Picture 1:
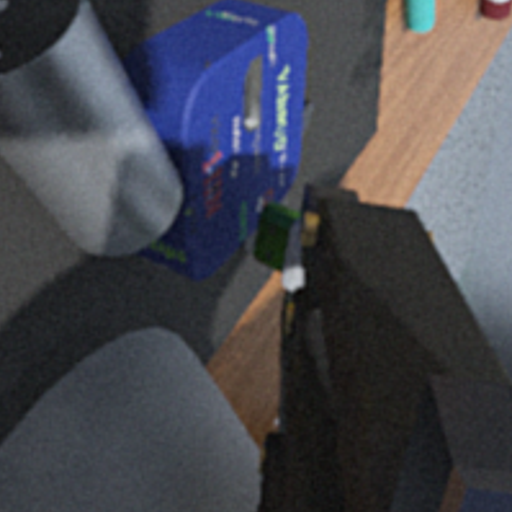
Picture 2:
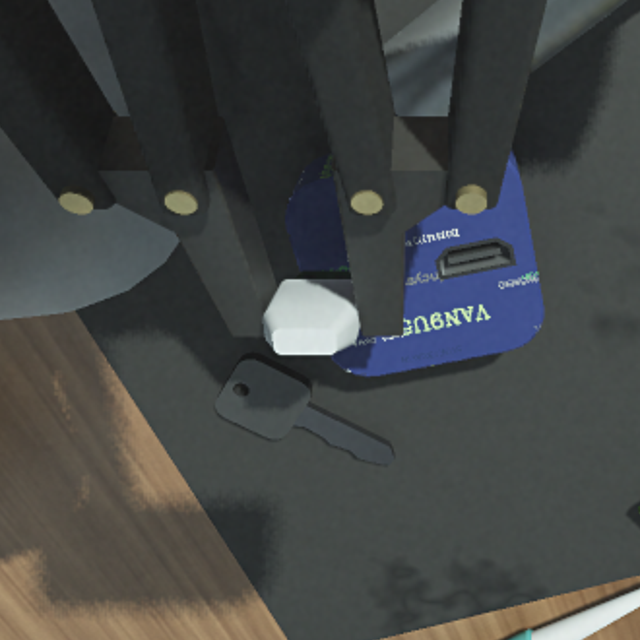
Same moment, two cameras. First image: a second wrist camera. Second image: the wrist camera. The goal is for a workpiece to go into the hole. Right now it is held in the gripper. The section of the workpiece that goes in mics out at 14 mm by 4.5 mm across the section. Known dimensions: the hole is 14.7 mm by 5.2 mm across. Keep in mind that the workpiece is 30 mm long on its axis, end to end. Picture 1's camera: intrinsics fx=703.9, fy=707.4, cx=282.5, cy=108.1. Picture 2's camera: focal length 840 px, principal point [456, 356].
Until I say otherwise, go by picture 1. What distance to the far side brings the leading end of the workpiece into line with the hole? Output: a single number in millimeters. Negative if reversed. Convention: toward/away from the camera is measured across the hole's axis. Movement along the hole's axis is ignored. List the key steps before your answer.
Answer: Picture 1: tip at [260, 231], hole at [252, 96]
Picture 2: tip at [328, 280], hole at [474, 257]
Let g be the gap along the axis, d the offset away from picture 1's camera, and s the offset downward in picture 1
s ≈ 25.9 mm
In picture 1 it looks 10.2 mm out along the axis: 0.9 g + 0.44 d - 0.05 s = 10.2
In picture 2 it looks 1.6 mm out along the axis: 0.42 g + 0.77 d - 0.48 s = 1.6
Solving: g = 5.3 mm, d = 15.4 mm
Answer: -15.4
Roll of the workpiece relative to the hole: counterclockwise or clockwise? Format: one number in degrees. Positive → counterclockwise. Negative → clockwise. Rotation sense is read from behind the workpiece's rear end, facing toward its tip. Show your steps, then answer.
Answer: Across its tip, its midline runs from [256, 259] to [265, 203]
Matched to the hole, that would run from [259, 256] to [261, 205]
So it's rolled about 12° clockwise
Answer: -12
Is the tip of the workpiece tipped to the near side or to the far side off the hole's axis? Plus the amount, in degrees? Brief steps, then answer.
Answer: If it were straight, the workpiece would be seen about 68° from end-on
It's seen about 64° from end-on
Its rear end leans 68 - 64 = 4° to the near side, so its tip points to the far side
Answer: Far side, 4 deg
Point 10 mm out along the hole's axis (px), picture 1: [296, 109]
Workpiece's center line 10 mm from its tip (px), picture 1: [299, 250]
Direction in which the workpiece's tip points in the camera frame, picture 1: [-0.82, -0.31, 0.48]
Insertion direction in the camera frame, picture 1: [-0.87, -0.27, 0.40]
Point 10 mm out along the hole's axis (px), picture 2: [476, 278]
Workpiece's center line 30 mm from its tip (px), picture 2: [305, 341]
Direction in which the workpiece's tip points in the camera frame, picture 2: [0.00, -0.43, 0.90]
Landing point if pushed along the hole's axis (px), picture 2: [331, 269]
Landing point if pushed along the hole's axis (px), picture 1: [240, 223]
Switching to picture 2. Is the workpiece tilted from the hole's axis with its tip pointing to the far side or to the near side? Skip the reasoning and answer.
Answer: Far side
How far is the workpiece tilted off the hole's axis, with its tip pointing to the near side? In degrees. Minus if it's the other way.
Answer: -5
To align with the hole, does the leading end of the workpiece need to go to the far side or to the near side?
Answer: Near side
